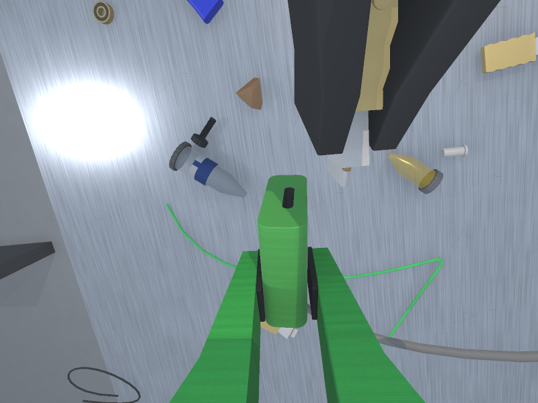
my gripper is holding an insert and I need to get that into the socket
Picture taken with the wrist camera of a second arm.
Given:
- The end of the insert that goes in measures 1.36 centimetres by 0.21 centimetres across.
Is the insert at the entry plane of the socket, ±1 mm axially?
No
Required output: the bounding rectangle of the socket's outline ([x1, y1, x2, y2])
[281, 187, 294, 208]
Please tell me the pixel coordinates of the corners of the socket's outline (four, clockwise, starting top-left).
[284, 187], [294, 187], [293, 208], [281, 208]
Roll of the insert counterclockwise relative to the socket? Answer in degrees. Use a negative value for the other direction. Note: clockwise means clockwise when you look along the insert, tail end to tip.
+17
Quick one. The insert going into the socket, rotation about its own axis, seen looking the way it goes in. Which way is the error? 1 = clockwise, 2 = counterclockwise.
2
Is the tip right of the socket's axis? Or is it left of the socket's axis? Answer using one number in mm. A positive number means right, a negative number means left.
+14.4
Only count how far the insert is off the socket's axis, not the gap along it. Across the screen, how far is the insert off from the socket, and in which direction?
14.4 mm to the right
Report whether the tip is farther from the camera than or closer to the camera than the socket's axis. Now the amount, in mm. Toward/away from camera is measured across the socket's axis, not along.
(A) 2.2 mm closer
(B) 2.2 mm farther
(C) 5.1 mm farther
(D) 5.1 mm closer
B
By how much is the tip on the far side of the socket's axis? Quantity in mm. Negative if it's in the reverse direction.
+2.2
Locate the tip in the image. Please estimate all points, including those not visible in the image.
[336, 177]
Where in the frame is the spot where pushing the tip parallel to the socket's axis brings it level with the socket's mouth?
[336, 194]
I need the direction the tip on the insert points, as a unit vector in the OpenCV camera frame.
[0.01, 0.86, 0.50]
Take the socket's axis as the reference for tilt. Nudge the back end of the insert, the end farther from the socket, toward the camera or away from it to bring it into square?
Away from it
